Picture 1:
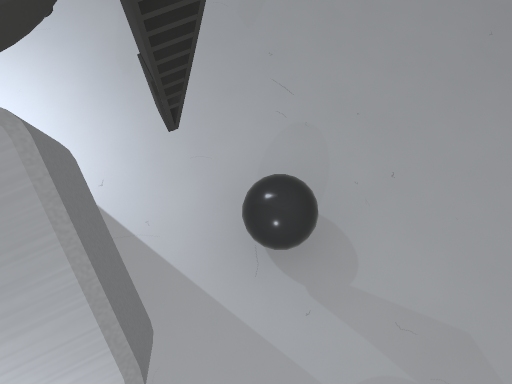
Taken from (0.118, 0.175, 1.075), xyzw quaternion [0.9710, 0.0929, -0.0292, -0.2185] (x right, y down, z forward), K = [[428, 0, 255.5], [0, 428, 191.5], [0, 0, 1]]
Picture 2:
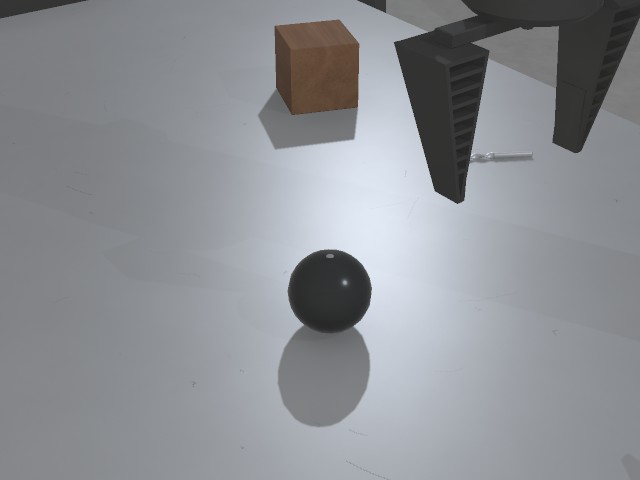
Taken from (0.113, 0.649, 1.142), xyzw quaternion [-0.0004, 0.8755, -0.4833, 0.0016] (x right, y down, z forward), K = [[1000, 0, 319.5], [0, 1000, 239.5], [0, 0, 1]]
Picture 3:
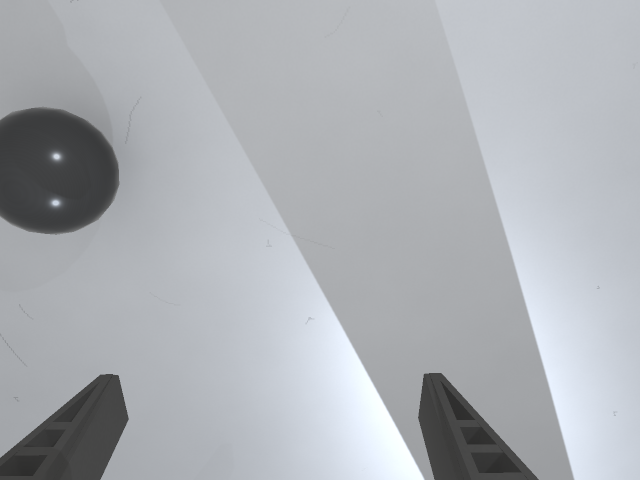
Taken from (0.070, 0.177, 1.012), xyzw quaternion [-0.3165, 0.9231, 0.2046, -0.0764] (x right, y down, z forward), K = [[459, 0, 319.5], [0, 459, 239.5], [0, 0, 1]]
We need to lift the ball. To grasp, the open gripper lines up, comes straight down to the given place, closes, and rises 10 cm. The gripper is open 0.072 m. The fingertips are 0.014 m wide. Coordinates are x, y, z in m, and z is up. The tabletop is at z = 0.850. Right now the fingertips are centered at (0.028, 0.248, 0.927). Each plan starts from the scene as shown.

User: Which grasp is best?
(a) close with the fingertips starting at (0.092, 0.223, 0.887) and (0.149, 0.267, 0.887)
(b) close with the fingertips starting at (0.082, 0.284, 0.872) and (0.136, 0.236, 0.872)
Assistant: (b)
